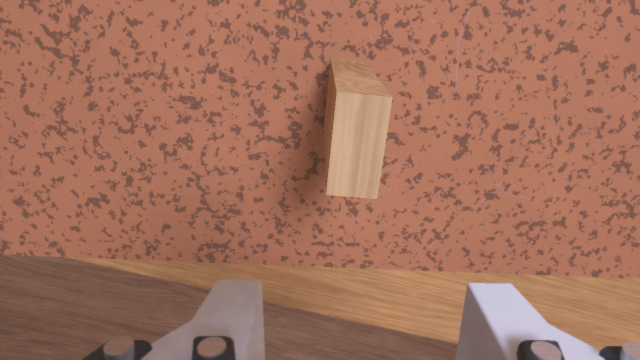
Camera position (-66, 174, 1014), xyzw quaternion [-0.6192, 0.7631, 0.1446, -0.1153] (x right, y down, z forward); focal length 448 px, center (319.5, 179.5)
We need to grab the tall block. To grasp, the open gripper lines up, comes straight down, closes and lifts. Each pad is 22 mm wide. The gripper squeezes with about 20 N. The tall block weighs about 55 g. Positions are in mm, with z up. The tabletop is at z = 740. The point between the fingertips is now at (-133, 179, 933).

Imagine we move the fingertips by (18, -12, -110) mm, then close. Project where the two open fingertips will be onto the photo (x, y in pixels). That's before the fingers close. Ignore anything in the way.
(309, 116) and (410, 117)

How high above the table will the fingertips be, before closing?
82 mm

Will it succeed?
Yes
